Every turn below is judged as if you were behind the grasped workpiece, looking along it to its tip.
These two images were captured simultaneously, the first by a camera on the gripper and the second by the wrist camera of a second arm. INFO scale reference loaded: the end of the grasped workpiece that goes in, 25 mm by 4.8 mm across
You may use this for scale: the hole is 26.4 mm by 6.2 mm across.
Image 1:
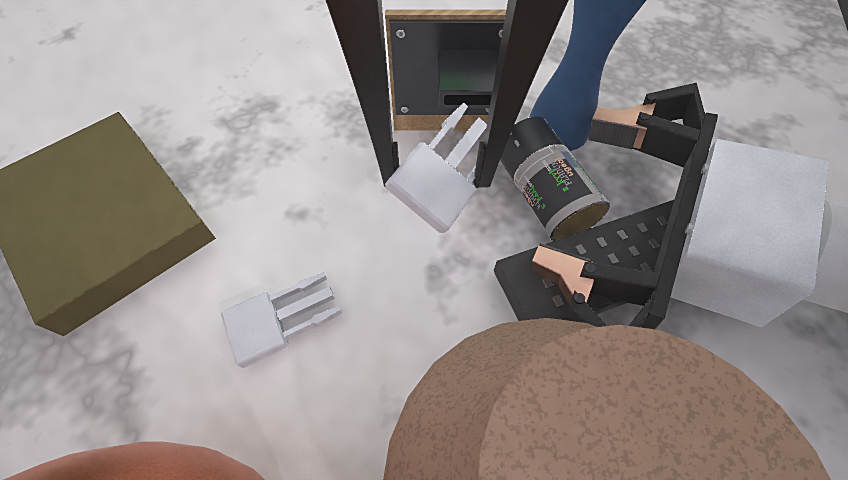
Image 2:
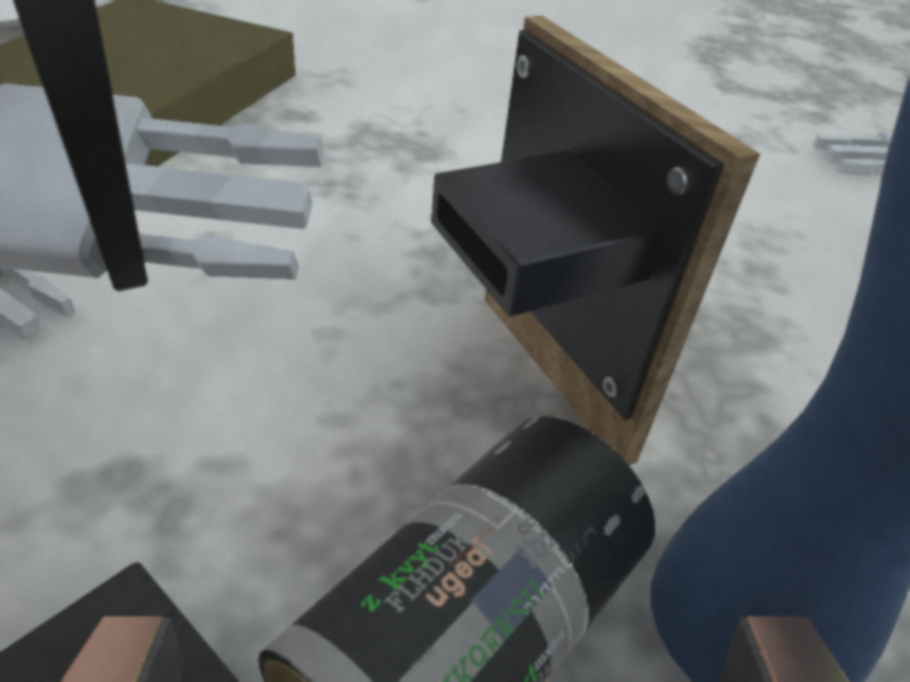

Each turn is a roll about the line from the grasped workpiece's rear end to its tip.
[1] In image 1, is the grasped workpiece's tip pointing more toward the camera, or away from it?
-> away
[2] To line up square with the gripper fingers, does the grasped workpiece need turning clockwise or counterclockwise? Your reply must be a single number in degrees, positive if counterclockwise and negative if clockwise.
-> 25
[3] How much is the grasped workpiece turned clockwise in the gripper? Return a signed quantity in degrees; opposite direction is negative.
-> 25
